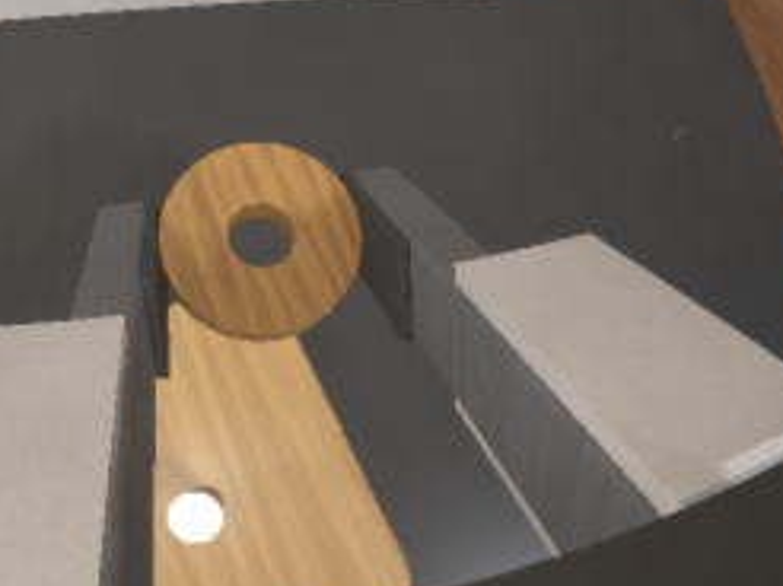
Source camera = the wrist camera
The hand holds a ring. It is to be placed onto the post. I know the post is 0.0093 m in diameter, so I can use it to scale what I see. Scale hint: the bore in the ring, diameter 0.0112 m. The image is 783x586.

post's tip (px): (195, 517)
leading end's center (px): (257, 247)
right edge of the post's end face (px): (221, 517)
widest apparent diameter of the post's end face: 52 px
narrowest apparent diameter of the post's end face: 48 px
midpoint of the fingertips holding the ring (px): (253, 226)
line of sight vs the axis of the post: 5°
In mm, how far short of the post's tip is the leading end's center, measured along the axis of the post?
Unclear when looking along the axis: about 12 to 27 mm. A side view would help.
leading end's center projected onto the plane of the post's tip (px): (254, 273)
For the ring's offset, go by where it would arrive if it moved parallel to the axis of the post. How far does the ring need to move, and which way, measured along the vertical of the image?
47.0 mm toward the bottom
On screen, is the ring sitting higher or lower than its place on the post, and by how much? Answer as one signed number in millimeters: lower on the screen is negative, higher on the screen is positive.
+47.0 mm
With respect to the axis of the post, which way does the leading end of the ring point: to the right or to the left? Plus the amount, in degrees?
left, 3°
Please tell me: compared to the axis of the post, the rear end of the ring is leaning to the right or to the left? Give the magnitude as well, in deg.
right, 3°
